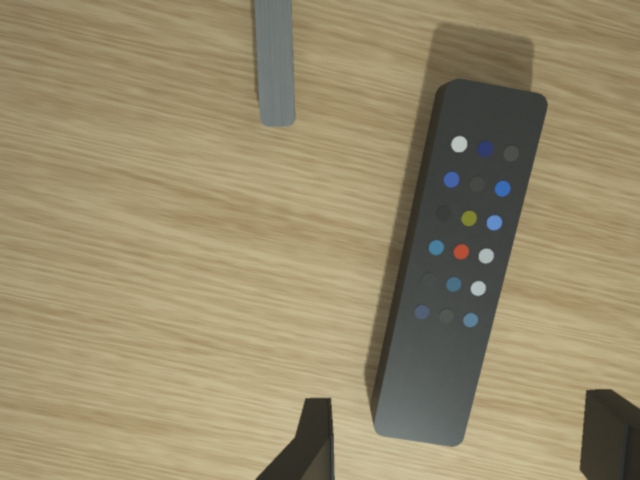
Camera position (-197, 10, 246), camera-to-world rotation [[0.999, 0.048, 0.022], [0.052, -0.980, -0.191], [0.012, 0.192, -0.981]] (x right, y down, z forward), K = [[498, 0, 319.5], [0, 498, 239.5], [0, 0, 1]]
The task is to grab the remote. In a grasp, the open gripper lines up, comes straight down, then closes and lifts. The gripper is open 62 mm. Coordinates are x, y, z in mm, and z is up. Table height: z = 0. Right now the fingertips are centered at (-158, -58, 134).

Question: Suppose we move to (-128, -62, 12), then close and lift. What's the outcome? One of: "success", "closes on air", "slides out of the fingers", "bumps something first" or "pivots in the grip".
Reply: success

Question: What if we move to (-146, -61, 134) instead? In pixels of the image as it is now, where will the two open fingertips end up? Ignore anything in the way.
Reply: (381, 450) and (629, 442)

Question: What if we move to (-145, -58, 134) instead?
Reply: (385, 440) and (634, 432)

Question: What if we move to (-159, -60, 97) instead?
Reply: (326, 375) and (518, 369)
